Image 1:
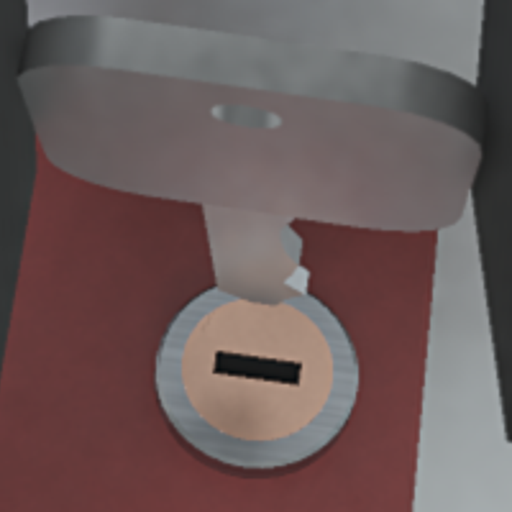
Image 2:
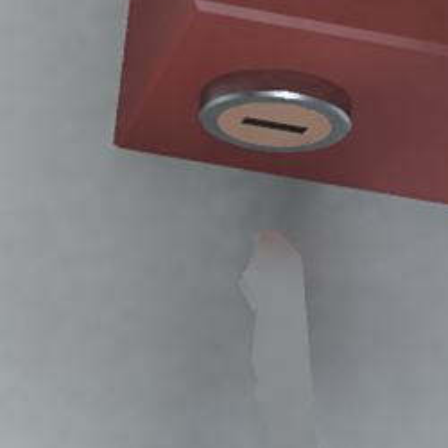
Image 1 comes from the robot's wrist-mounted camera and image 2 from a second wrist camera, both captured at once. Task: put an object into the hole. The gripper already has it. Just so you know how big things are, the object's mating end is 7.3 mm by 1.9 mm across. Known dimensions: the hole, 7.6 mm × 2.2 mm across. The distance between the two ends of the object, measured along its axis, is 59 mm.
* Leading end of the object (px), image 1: (265,293)
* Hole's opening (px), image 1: (257,368)
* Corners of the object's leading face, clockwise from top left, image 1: (253,280), (280,284), (276,306), (250,302)
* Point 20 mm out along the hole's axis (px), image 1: (272,271)
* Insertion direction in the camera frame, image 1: [-0.06, 0.51, 0.86]
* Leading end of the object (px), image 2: (266,233)
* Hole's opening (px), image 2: (274,125)
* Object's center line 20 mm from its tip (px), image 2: (276,399)
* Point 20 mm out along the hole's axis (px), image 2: (263,290)
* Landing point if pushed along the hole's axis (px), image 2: (273,129)
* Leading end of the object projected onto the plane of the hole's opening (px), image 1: (256,353)
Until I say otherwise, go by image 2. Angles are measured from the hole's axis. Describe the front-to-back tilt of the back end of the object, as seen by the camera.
Leaning toward the camera
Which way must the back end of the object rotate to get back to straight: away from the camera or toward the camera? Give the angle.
Away from the camera, 12°
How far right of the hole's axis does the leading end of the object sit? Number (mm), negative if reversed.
-0.1
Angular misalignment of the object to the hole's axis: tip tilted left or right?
Left
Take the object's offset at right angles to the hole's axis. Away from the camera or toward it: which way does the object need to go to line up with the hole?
toward
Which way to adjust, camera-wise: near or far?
Near.
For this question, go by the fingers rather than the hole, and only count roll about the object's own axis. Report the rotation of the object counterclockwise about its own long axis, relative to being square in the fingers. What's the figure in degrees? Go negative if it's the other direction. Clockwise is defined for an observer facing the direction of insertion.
-8
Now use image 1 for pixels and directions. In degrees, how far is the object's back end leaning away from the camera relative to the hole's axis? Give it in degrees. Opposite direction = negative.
-13
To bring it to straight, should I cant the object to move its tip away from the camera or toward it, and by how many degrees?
Tip toward the camera, 13°
